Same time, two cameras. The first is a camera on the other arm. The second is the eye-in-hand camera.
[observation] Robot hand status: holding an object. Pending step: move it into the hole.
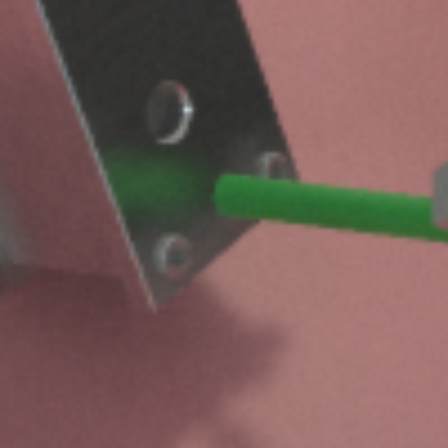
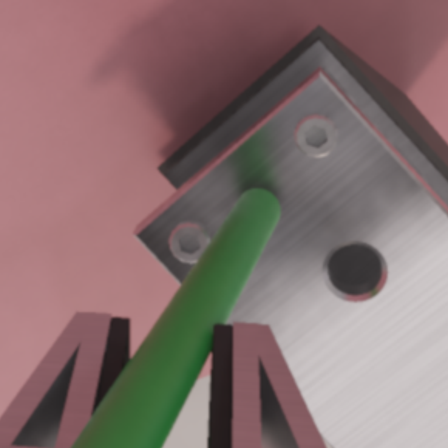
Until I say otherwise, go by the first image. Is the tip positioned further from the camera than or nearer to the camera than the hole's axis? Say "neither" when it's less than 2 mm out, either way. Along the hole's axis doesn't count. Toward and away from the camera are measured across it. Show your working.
The first image: tip at (226, 194), hole at (168, 112)
The second image: tip at (258, 209), hole at (355, 271)
Let g be the gap along the axis, d the offset away from the first image's camera, and s the offset downward in the first image
s ≈ 10.0 mm
In the first image it looks 8.3 mm out along the axis: 0.71 g + 0.7 d - 0.02 s = 8.3
In the second image it looks -10.9 mm across the axis (right is positive): -1.0 d - 0.03 s = -10.9
Solving: g = 1.5 mm, d = 10.6 mm
=> further
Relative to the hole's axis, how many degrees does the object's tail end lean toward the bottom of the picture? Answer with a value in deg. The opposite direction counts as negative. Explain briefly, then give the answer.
Tip at (226, 194)
30 mm back along its center line: (419, 217)
If it were straight, that would be at (403, 211)
The difference has a component of 5.0 px toward the bottom of the picture
At about 8.1 px/mm, that's 5.0 / 8.1 = 0.6 mm
Its tail end leans asin(0.6 / 30) = 1° that way, so its tip points toward the top of the picture
=> +1
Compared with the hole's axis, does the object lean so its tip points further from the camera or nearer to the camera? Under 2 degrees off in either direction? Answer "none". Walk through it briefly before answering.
Tip at (226, 194)
30 mm back along its center line: (419, 217)
If it were straight, that would be at (403, 211)
The difference has a component of 18.4 px further from the camera
At about 5.09 px/mm, that's 18.4 / 5.09 = 3.6 mm
Its tail end leans asin(3.6 / 30) = 7° that way, so its tip points nearer to the camera
=> nearer
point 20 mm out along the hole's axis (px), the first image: (283, 120)
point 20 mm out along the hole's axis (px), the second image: (362, 341)
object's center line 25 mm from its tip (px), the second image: (214, 284)
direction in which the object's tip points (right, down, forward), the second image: [0.26, -0.19, 0.95]
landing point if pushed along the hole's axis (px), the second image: (259, 206)
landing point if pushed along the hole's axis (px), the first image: (218, 193)
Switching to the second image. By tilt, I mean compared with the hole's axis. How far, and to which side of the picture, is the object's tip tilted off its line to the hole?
7° to the right
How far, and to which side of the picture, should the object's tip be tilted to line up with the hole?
7° to the left
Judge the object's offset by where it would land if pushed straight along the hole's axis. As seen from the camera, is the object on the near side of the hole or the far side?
near
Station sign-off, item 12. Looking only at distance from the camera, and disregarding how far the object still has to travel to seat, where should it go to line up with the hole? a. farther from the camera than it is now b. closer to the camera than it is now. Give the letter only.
a
